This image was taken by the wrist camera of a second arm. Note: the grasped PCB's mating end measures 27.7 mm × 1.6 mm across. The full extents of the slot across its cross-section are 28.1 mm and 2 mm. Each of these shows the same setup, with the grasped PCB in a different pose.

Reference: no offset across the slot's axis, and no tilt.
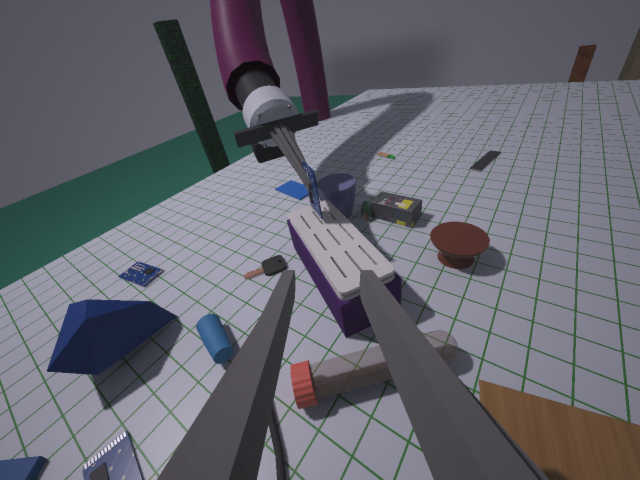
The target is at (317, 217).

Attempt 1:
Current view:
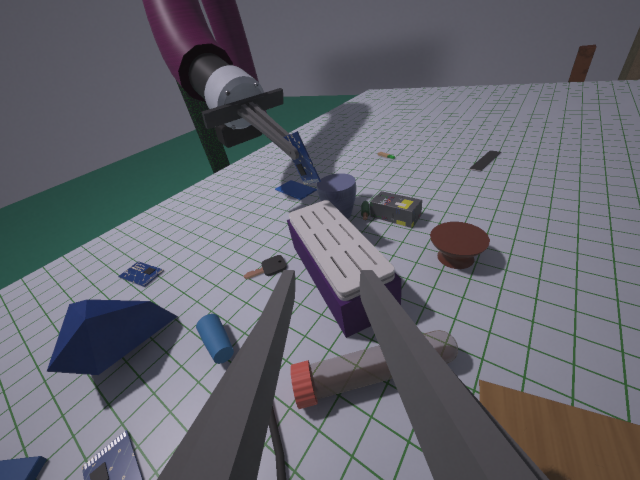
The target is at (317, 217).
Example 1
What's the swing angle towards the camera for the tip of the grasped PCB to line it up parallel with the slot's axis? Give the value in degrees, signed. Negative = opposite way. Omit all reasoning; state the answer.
-13
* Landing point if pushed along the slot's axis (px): (317, 208)
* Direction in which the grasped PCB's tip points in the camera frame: [0.42, 0.83, 0.36]

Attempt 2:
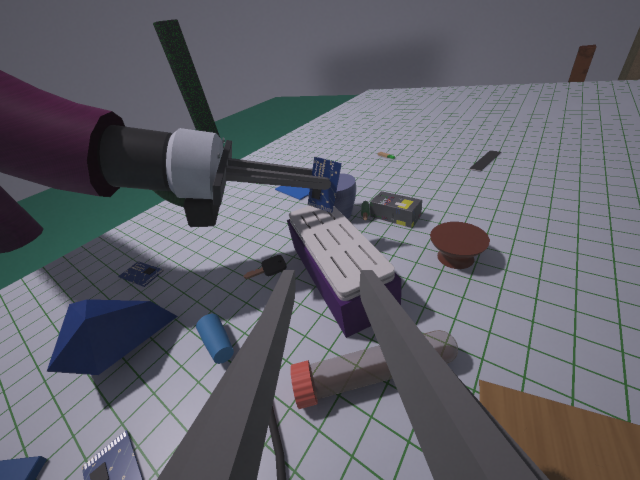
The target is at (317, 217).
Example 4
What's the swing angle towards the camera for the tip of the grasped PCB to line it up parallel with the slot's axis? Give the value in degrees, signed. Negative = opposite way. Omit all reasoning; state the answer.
-6
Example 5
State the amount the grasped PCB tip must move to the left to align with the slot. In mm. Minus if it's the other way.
4
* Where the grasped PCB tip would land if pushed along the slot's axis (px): (320, 213)
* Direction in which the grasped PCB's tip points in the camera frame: [-0.15, 0.87, 0.47]

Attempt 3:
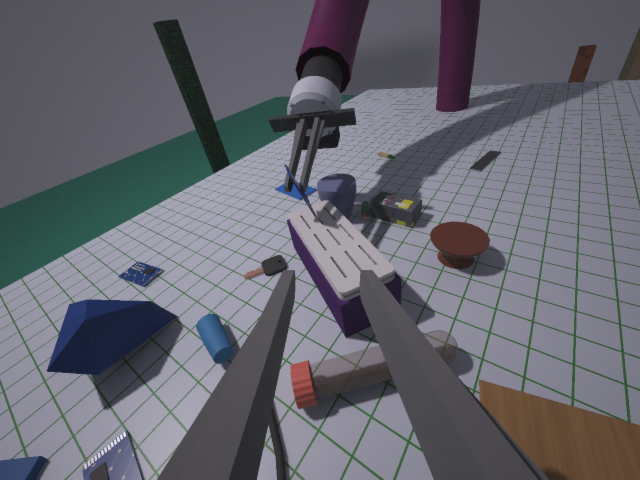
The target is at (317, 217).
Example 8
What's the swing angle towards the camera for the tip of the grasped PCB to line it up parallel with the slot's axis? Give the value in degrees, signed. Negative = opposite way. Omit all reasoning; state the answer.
3
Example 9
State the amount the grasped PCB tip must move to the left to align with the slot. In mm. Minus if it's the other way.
-3
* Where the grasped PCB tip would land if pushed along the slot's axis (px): (314, 217)
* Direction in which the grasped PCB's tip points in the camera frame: [0.44, 0.67, 0.59]

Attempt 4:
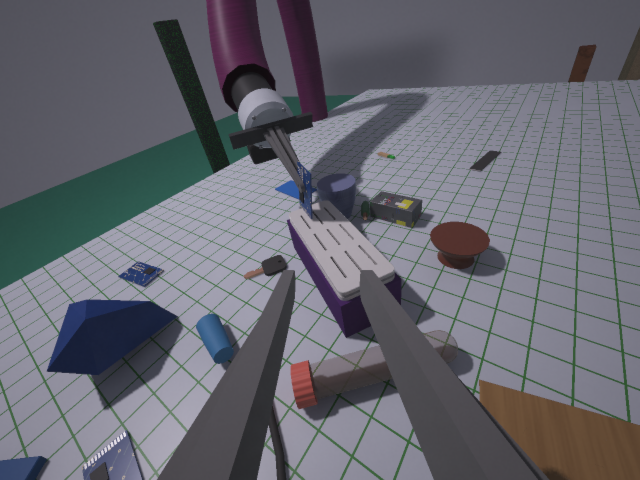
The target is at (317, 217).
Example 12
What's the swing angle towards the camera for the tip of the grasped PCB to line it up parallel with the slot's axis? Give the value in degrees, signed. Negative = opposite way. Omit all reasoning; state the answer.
6
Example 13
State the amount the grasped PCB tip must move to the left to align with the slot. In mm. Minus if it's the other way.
-11
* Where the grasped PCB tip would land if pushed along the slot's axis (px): (306, 215)
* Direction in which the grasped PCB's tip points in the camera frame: [0.01, 0.76, 0.65]

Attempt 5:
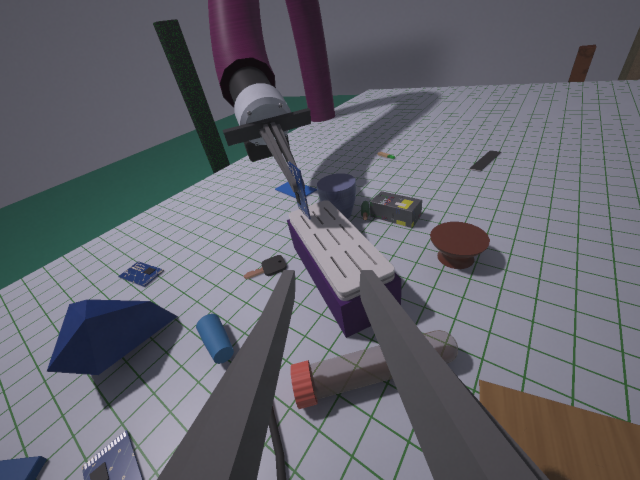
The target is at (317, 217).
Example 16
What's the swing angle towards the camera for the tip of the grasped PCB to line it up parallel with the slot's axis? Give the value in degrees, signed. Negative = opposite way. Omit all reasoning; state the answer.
0
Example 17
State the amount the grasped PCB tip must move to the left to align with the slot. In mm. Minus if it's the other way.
-12
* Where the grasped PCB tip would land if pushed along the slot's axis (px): (306, 221)
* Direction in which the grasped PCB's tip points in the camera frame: [0.16, 0.80, 0.58]

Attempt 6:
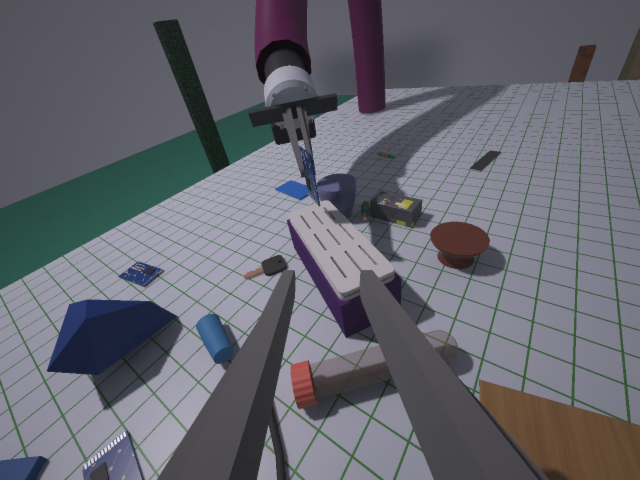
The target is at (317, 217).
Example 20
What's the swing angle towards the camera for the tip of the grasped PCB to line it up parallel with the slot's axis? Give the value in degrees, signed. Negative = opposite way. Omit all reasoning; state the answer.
0
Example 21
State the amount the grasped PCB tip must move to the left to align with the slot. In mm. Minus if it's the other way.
0
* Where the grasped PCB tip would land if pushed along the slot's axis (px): (317, 217)
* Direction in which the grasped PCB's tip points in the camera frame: [0.16, 0.80, 0.58]

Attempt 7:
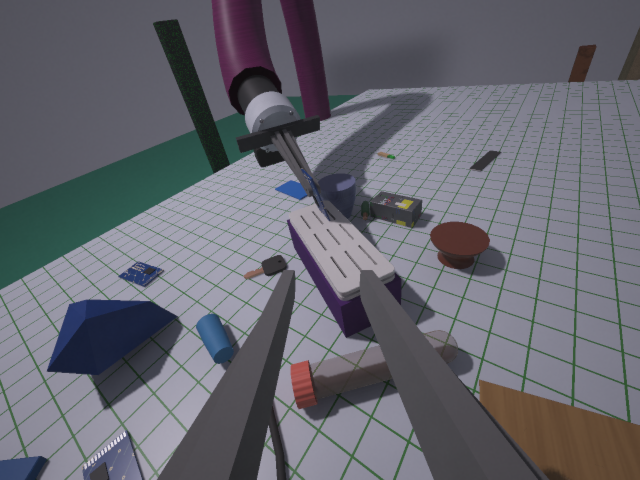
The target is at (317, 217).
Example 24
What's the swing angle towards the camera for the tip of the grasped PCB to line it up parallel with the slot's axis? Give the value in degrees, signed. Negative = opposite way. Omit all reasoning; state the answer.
3
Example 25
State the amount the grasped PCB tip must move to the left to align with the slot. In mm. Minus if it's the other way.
7
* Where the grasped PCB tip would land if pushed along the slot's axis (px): (324, 215)
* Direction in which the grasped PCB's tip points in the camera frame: [0.34, 0.71, 0.61]
